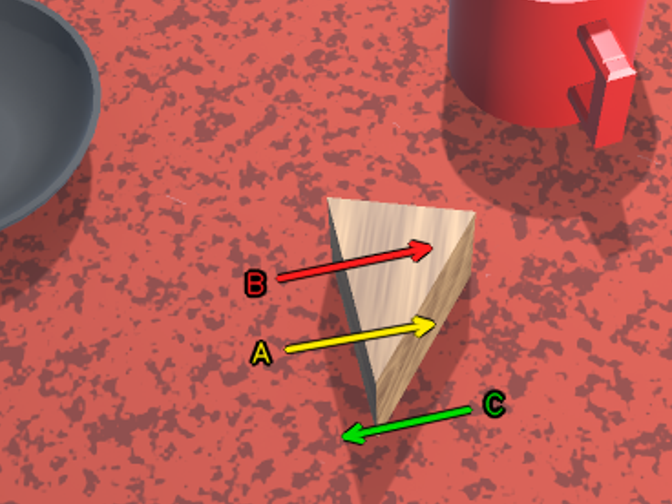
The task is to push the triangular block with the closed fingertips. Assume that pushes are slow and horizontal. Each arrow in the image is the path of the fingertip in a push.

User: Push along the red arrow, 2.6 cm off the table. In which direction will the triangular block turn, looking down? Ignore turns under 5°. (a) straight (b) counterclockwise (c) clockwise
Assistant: c
